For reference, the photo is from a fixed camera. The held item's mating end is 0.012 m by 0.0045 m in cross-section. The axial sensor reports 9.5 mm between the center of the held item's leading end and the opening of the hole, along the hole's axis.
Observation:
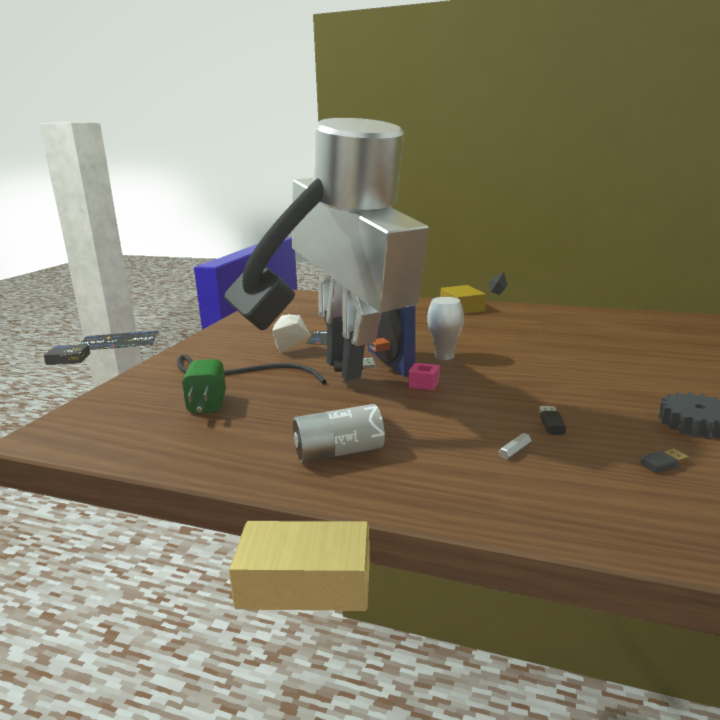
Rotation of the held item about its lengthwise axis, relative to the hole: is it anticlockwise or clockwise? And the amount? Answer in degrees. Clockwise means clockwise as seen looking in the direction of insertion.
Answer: Can't tell exactly from this view: somewhere between 21 degrees clockwise and 17 degrees anticlockwise. I'd look again from closer, or from another side.
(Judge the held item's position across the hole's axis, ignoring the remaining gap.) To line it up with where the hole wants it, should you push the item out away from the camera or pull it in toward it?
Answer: Push out
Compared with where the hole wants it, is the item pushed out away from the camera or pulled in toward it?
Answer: Pulled in
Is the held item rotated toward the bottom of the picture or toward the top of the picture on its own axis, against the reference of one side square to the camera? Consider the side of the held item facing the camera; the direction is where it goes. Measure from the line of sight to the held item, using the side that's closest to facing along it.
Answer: Down
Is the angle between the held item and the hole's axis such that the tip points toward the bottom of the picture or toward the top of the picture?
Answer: Down
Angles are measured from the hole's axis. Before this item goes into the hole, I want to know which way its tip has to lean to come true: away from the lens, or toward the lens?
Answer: Away from the lens
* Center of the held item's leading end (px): (374, 362)
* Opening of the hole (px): (372, 346)
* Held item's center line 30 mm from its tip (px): (342, 365)
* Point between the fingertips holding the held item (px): (343, 369)
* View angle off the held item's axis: 79 degrees
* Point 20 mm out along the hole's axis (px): (353, 349)
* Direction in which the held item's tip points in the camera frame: [0.98, -0.08, 0.17]
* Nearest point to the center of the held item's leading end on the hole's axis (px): (363, 347)
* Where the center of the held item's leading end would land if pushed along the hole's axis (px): (383, 361)
